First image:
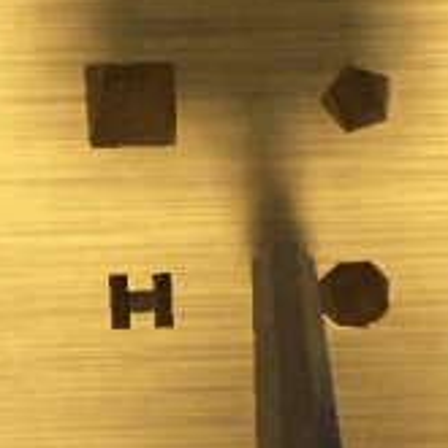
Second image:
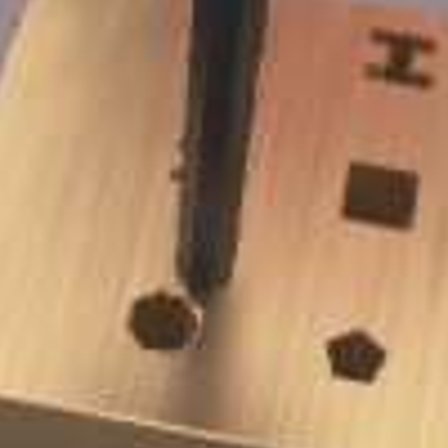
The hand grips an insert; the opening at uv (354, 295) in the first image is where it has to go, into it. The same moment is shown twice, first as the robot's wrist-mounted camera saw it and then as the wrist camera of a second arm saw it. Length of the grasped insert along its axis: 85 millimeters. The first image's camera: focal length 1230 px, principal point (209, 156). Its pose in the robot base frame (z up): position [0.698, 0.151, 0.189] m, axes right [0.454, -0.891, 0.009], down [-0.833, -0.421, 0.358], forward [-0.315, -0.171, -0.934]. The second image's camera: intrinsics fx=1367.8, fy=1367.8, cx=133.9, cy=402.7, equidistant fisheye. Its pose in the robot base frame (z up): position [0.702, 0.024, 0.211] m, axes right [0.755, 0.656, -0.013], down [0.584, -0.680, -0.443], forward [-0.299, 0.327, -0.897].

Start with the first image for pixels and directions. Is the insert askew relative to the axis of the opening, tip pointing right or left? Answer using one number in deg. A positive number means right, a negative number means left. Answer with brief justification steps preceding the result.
Tip at (283, 271)
30 mm back along its center line: (293, 389)
If it were straight, that would be at (301, 394)
The difference has a component of 7.2 px left
At about 9.24 px/mm, that's 7.2 / 9.24 = 0.8 mm
Its tail end leans asin(0.8 / 30) = 2° that way, so its tip points right
Answer: 2

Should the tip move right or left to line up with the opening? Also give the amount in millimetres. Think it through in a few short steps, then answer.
Tip at (283, 271), opening at (354, 295)
Gap along the axis ≈ 0.3 mm
Pushed straight in, it lands at (283, 270)
Its miss has a component of 64.5 px left
Scale that way ≈ 7.6 px/mm
Offset = 64.5 / 7.6 = 8.5 mm
Answer: right, 8.5 mm

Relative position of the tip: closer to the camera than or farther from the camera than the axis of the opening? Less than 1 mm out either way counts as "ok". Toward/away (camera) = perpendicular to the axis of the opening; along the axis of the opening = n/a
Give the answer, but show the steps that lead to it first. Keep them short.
The first image: tip at (283, 271), opening at (354, 295)
The second image: tip at (204, 269), opening at (163, 320)
Let g be the gap along the axis, d the offset away from the first image's camera, and s the offset to the right in the first image
s ≈ -8.5 mm
In the first image it looks -5.3 mm out along the axis: 0.48 g + 0.88 d + 0.05 s = -5.3
In the second image it looks 5.8 mm across the axis (right is positive): -1.0 d - 0.01 s = 5.8
Solving: g = 0.3 mm, d = -5.7 mm
Answer: closer

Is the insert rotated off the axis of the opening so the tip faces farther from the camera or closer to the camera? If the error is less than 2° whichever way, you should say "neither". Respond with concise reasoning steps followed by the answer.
Tip at (283, 271)
30 mm back along its center line: (293, 389)
If it were straight, that would be at (301, 394)
The difference has a component of 5.9 px closer to the camera
At about 7.94 px/mm, that's 5.9 / 7.94 = 0.7 mm
Its tail end leans asin(0.7 / 30) = 1° that way, so its tip points farther from the camera
Answer: neither
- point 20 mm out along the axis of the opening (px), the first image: (374, 374)
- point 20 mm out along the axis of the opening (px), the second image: (164, 243)
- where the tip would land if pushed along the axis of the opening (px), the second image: (204, 270)

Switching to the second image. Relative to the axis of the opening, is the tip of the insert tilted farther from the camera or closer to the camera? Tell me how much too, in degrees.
closer, 2°

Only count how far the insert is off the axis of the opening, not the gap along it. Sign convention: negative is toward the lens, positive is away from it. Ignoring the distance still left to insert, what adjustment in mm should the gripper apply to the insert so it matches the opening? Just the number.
-8.6
